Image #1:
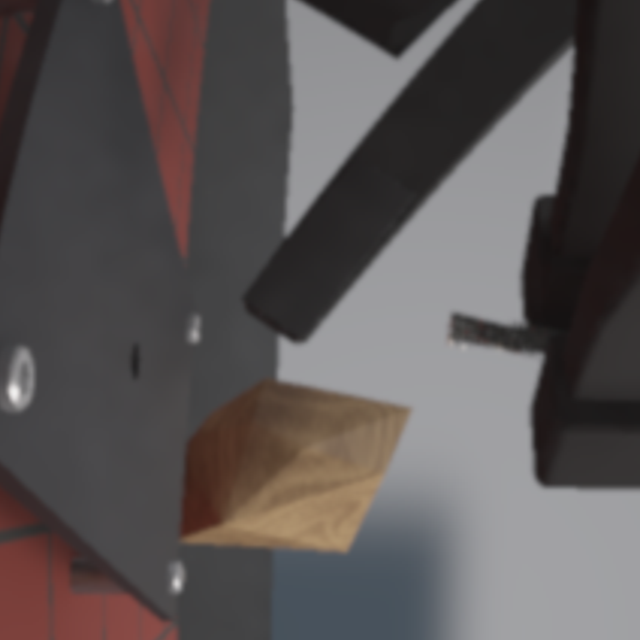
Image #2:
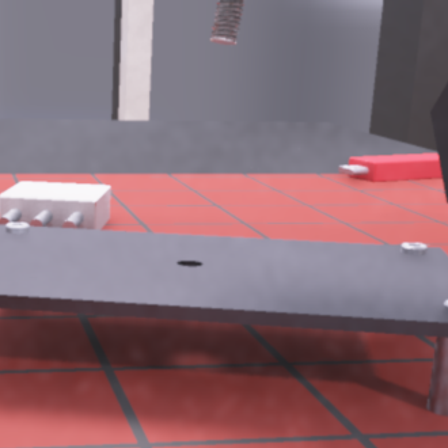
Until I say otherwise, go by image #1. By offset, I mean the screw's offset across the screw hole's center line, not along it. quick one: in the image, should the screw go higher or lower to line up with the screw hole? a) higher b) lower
b
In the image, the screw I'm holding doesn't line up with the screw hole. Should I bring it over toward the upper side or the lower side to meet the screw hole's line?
lower
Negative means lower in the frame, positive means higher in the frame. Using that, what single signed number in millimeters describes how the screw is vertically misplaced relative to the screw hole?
+4.2 mm
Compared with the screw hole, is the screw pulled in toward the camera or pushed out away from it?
Pulled in
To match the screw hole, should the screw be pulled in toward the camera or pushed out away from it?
Pushed out
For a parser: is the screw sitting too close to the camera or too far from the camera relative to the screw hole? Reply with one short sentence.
It is too close to the camera.
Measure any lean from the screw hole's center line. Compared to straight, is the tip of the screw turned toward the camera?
No
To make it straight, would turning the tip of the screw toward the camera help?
Yes
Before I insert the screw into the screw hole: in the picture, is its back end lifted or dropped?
Dropped
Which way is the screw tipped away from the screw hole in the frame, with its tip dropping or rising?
rising
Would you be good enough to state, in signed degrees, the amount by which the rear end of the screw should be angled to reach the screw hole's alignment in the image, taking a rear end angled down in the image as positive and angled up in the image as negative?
-5°
